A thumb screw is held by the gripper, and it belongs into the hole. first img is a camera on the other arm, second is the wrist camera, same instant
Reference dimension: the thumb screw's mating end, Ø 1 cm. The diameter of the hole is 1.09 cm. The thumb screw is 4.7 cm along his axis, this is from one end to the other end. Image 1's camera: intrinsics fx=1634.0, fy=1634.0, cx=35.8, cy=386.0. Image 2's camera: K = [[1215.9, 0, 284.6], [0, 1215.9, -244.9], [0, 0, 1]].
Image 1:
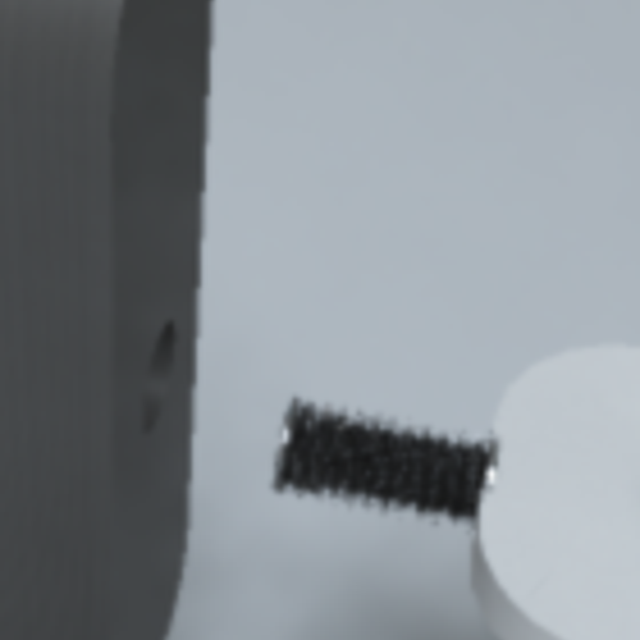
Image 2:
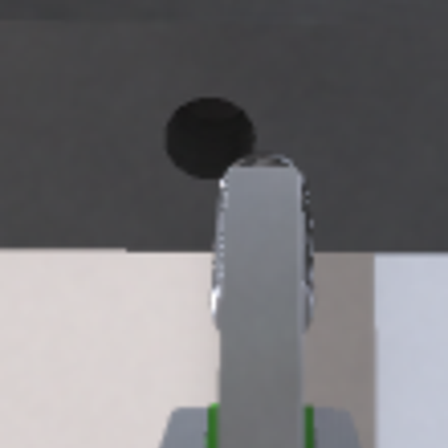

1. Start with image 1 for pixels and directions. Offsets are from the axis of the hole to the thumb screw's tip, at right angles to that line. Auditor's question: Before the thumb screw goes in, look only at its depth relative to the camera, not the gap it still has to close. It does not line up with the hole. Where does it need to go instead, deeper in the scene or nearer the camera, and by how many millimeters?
Nearer the camera, 5.3 mm
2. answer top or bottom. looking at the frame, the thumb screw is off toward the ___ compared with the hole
bottom
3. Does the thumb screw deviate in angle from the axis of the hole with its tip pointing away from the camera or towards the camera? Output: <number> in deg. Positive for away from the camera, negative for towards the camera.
-1
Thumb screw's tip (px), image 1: [283, 444]
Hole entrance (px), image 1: [159, 376]
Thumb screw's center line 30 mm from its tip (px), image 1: [604, 508]
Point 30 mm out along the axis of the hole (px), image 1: [477, 444]
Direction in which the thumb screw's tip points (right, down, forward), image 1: [-0.95, -0.19, 0.24]
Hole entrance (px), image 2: [210, 139]
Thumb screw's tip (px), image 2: [264, 191]
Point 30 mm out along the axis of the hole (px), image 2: [193, 309]
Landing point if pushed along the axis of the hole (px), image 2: [264, 131]
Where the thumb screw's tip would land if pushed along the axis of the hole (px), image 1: [161, 417]
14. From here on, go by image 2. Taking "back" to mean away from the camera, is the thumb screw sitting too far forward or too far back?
too far forward
